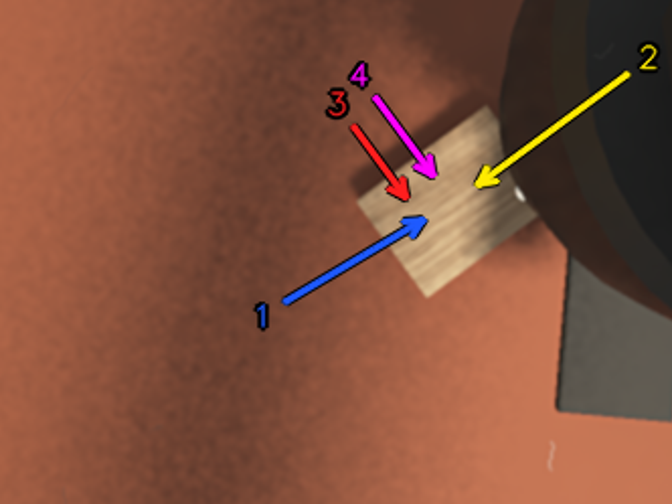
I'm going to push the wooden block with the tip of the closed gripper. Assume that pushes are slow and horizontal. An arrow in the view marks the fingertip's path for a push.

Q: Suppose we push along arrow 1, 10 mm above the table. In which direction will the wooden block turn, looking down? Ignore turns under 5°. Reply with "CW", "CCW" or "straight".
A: straight
